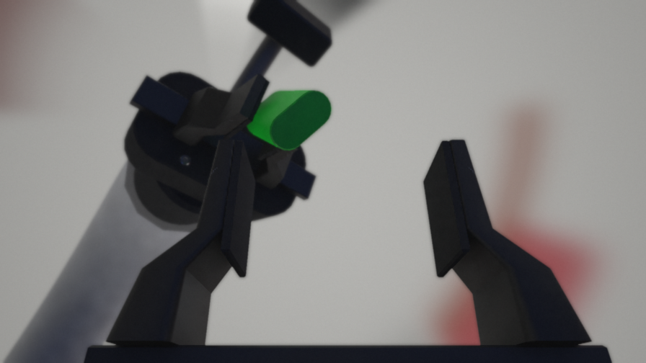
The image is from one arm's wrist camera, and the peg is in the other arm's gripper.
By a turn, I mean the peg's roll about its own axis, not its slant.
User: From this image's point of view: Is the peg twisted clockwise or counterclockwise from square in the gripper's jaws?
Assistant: Clockwise
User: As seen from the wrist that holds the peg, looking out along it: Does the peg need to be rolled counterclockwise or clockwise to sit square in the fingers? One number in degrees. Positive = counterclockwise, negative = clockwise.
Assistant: -19
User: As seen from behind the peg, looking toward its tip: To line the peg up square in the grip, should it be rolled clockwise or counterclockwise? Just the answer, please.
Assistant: Clockwise
